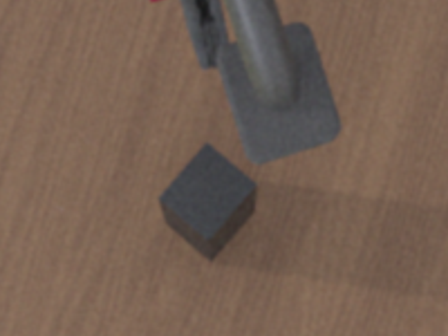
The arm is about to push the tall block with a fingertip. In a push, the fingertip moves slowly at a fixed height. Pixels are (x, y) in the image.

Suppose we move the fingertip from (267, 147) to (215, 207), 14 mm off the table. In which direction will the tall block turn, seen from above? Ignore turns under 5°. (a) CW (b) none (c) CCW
b
